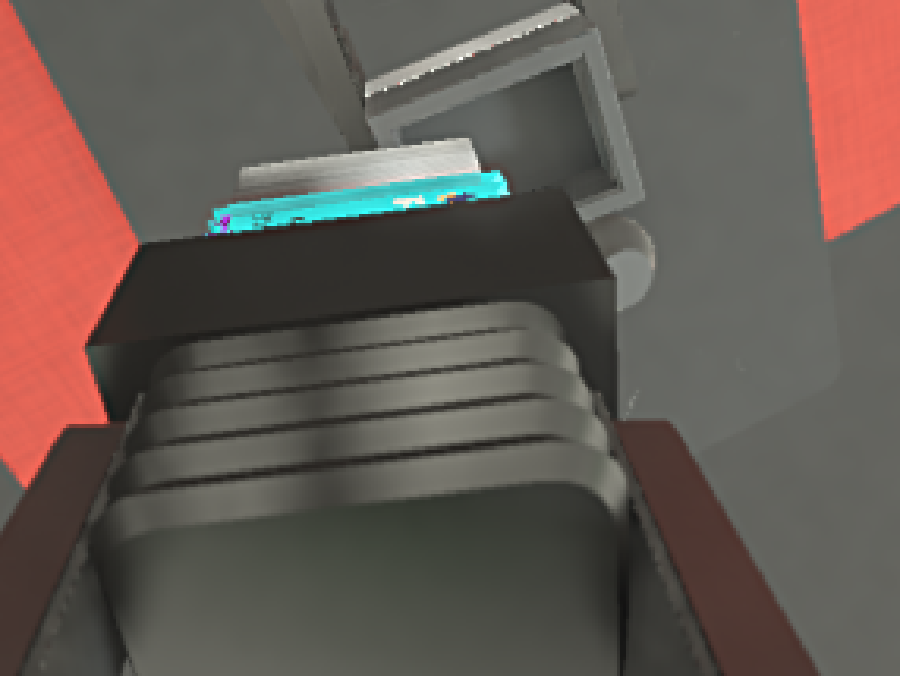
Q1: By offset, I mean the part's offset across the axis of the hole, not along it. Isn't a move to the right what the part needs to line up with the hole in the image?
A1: Yes
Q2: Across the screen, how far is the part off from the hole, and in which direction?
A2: 23.3 mm to the left
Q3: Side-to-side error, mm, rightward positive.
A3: -23.3 mm
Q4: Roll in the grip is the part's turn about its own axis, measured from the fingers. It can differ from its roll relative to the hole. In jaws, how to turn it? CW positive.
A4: +8°
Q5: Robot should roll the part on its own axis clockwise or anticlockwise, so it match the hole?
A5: anticlockwise
